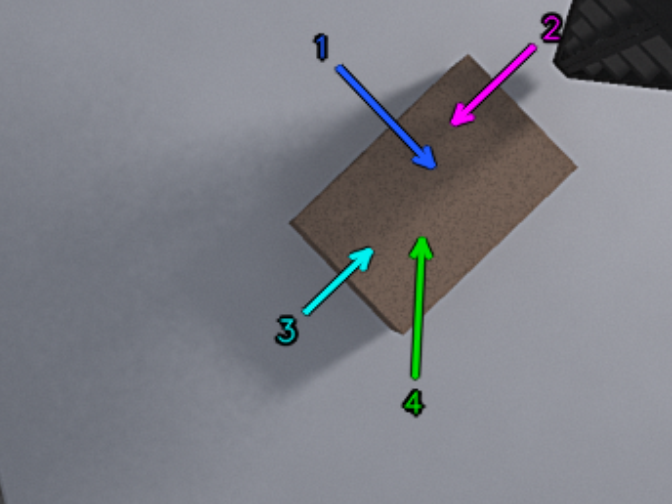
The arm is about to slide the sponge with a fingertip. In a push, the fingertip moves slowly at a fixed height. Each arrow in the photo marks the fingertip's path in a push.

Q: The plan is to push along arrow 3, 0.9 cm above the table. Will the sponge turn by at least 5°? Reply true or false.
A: false
